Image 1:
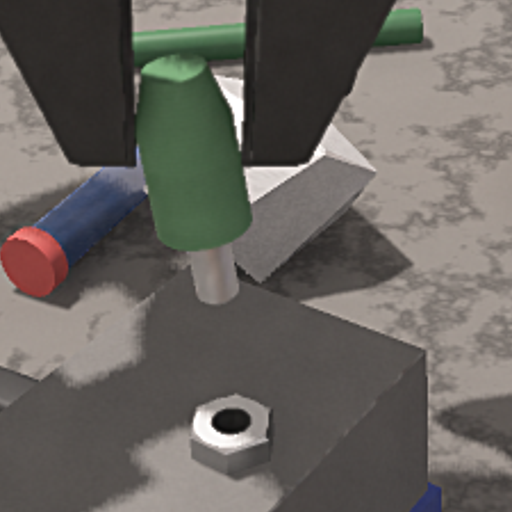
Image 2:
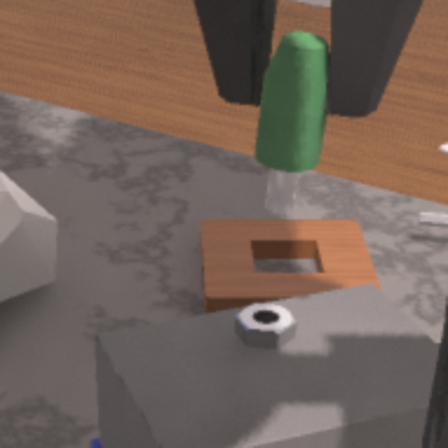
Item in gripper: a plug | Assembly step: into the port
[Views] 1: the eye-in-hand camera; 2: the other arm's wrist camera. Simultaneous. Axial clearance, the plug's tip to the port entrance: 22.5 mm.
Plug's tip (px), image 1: [219, 296]
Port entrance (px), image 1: [231, 421]
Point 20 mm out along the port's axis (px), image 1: [220, 302]
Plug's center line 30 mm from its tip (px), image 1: [177, 88]
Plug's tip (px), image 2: [278, 210]
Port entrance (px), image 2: [266, 317]
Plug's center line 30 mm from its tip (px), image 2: [302, 55]
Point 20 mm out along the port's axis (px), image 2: [272, 227]
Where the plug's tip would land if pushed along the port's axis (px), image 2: [271, 312]
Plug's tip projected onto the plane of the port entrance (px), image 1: [231, 431]
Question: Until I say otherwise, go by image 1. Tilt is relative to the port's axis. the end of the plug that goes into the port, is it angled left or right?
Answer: right
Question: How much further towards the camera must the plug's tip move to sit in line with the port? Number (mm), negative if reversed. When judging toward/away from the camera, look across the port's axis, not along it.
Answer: -2
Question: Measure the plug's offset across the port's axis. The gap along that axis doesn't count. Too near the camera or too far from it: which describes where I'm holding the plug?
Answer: Too near the camera.
